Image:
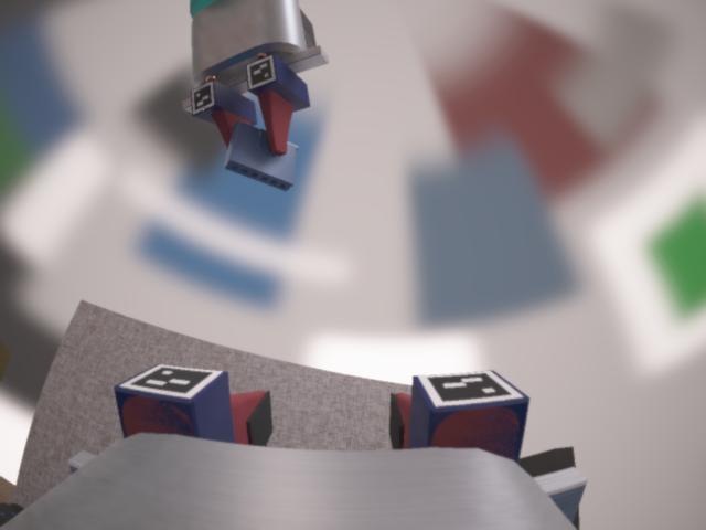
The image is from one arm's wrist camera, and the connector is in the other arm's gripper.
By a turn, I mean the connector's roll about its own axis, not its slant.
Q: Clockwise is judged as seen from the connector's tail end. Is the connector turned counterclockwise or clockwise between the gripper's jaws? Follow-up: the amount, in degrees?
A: 32° clockwise

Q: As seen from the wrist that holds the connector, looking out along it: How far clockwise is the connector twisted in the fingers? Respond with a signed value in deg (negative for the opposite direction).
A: 32

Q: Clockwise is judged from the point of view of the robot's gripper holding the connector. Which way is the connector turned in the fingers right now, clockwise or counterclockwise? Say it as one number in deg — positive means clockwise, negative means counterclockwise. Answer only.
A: 32
